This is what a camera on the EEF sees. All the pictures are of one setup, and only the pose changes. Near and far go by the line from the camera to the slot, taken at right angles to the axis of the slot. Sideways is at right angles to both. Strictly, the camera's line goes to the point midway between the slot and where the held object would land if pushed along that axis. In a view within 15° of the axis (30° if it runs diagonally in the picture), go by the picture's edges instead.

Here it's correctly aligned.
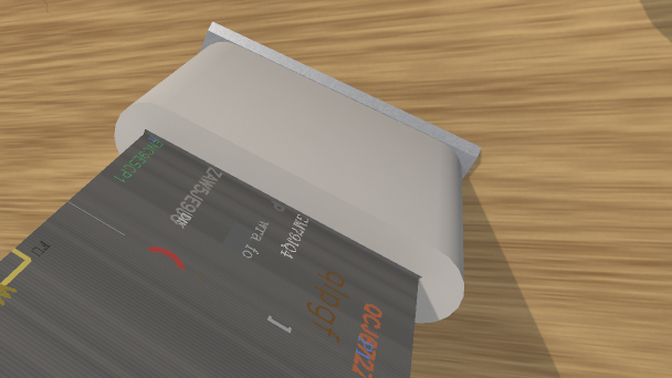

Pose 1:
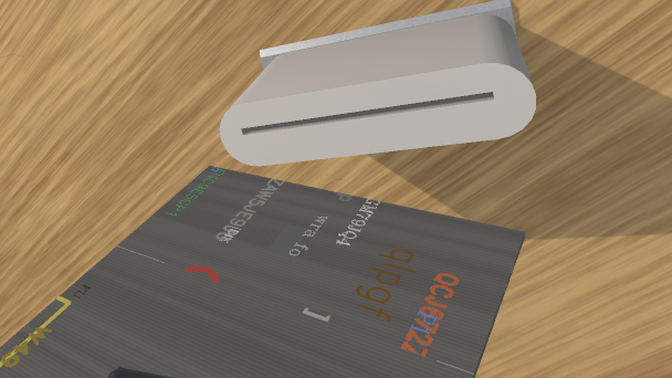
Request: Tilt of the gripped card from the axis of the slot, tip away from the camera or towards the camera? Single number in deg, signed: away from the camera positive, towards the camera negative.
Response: -10
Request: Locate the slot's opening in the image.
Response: x=355, y=115

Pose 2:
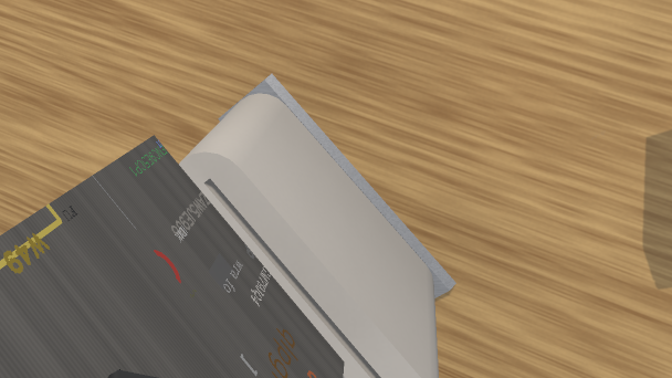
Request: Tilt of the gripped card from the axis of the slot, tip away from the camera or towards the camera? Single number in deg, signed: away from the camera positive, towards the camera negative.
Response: +7
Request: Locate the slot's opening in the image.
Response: x=302, y=292

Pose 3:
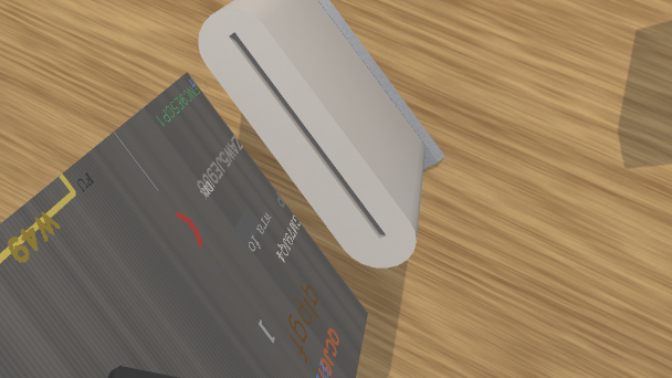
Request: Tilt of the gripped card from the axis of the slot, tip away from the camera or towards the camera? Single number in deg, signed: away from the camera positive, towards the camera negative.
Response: 0
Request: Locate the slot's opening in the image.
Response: x=307, y=136

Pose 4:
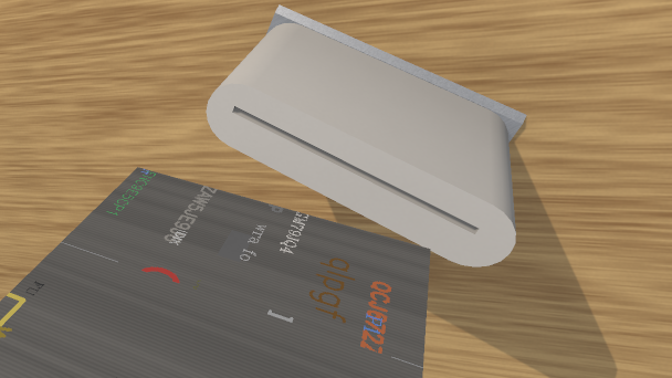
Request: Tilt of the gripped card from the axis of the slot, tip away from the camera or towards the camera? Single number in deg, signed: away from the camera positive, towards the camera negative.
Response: +4
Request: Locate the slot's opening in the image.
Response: x=348, y=167

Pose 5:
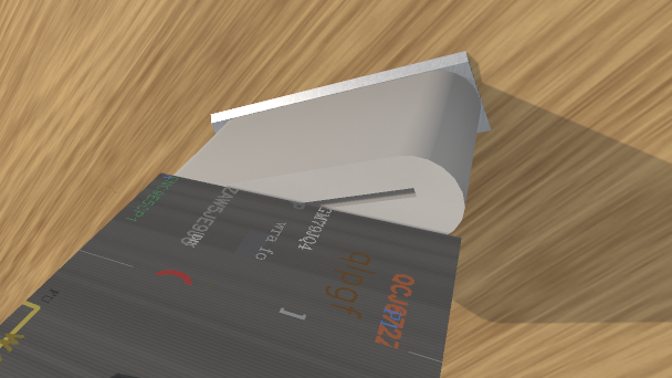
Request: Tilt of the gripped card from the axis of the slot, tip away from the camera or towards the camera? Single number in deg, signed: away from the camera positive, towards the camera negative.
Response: 0
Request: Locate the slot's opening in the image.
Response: x=272, y=210

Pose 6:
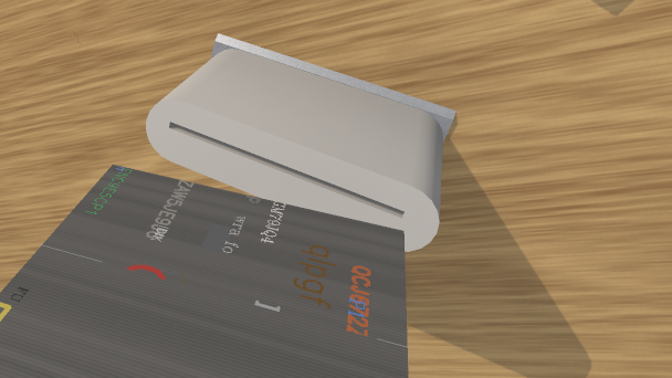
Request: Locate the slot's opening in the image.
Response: x=279, y=167
